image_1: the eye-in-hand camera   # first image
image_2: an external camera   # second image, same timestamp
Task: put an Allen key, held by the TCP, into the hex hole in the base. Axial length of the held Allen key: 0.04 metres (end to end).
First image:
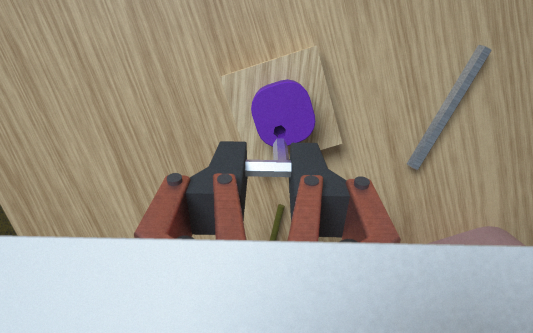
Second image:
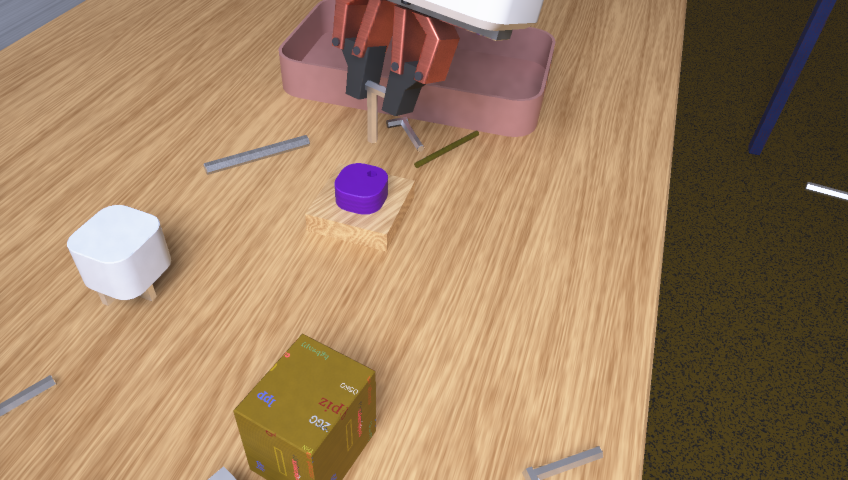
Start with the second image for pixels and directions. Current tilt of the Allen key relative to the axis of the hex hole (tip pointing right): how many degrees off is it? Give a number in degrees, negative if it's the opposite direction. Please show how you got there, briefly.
Tip at (372, 140)
30 mm back along its center line: (372, 97)
If it were straight, that would be at (372, 96)
The difference has a component of 0.1 px right
At about 1.79 px/mm, that's 0.1 / 1.79 = 0.1 mm
Its back end leans asin(0.1 / 30) = 0° that way
So: 0

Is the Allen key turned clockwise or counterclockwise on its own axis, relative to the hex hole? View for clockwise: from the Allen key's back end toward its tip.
clockwise
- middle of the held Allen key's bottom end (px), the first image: (280, 144)
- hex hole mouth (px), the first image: (279, 131)
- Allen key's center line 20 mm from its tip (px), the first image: (281, 156)
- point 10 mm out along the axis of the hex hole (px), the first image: (280, 135)
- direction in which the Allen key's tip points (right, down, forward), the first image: [0.02, -0.29, 0.96]
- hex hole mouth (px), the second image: (372, 173)
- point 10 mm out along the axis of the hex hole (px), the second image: (371, 160)
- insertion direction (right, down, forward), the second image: [-0.05, 0.72, 0.69]
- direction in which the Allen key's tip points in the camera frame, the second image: [-0.05, 0.71, 0.70]
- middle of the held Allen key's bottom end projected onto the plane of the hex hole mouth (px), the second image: (372, 173)
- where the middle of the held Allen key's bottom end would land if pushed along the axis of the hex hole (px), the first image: (278, 132)

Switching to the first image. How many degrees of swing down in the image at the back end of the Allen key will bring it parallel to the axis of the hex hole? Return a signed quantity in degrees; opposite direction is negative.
0
